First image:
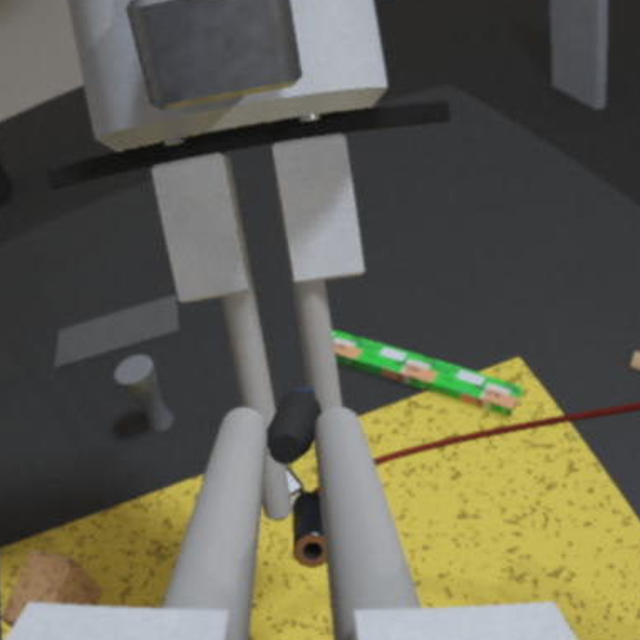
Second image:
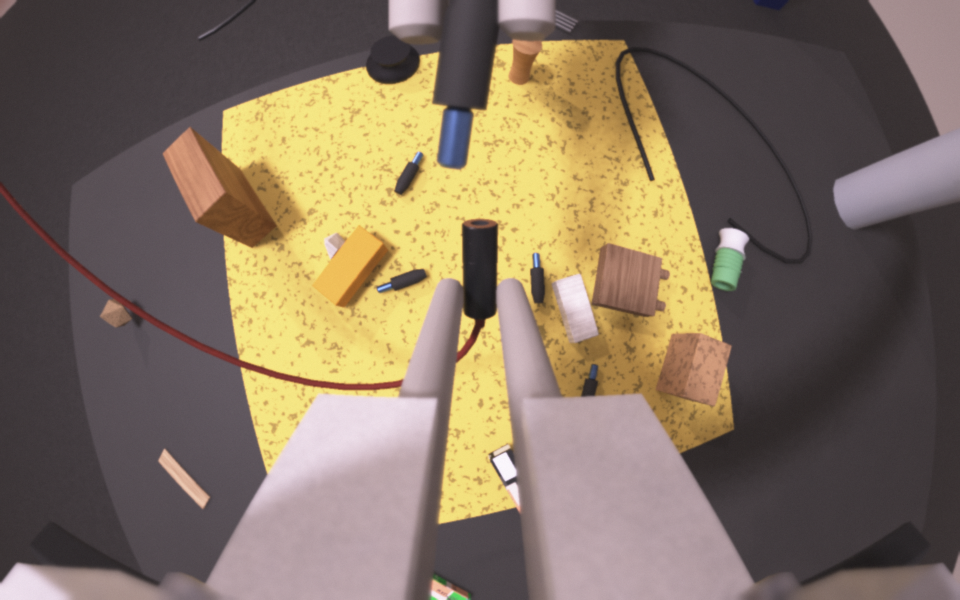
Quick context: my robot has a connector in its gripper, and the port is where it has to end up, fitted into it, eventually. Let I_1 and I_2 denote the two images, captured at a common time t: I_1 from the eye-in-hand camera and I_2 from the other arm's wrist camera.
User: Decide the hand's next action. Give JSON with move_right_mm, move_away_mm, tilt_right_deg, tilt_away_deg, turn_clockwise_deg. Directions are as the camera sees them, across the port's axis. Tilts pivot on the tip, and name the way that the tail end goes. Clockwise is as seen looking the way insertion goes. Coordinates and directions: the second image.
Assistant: {"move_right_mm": 6.6, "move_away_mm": 54.5, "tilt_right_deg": -8, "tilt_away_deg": -1, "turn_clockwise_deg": 0}
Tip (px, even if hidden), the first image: (305, 396)
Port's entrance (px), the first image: (312, 551)
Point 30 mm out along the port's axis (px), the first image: (315, 603)
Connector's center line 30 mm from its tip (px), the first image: (288, 440)
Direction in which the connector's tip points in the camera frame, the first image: [0.18, -0.35, 0.92]
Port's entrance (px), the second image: (479, 223)
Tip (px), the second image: (451, 167)
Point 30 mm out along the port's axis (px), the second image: (479, 131)
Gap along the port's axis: 25.8 mm
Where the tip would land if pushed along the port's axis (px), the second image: (454, 297)
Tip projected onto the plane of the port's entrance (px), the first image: (303, 373)
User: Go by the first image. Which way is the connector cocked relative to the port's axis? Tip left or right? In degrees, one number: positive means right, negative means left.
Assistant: +8.0
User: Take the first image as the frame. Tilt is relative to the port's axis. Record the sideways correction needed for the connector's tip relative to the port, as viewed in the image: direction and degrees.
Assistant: Left, 8.0°
